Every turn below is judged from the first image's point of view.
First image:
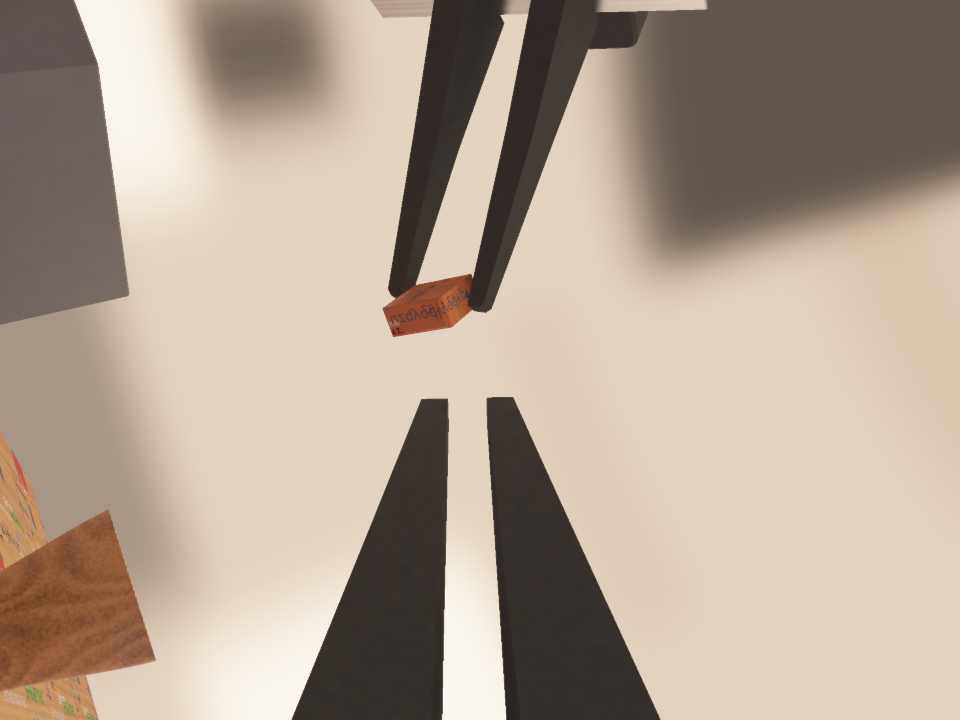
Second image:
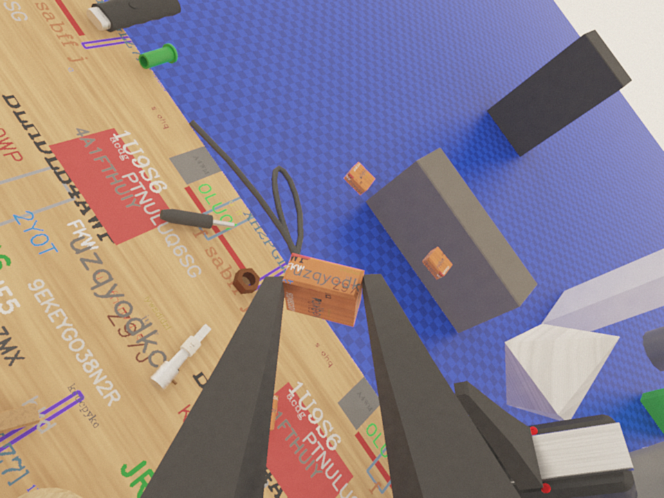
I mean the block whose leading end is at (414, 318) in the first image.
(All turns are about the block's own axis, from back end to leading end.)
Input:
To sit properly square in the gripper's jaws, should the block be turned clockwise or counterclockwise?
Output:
Clockwise
